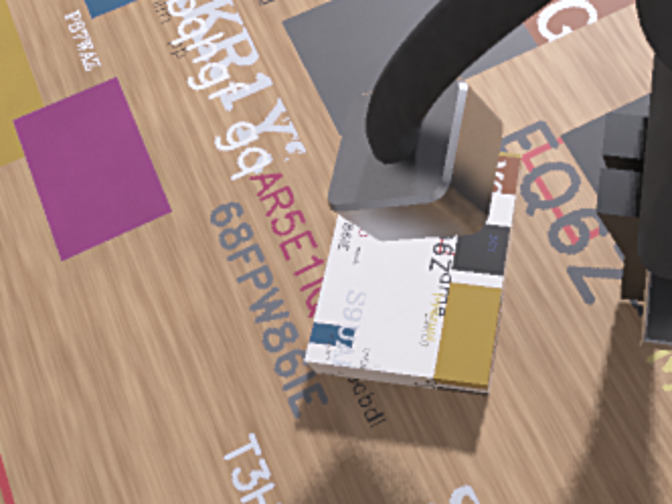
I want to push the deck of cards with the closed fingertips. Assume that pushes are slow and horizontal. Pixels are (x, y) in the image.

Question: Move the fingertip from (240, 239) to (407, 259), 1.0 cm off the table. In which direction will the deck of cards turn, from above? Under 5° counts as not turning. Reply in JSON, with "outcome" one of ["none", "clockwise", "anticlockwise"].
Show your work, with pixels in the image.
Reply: In the image, it goes mostly right.
The center of mass is at (420, 261).
The push's line passes through the center of mass.
Pushing right, through the center of mass, slides it with almost no turn.
Answer: {"outcome": "none"}
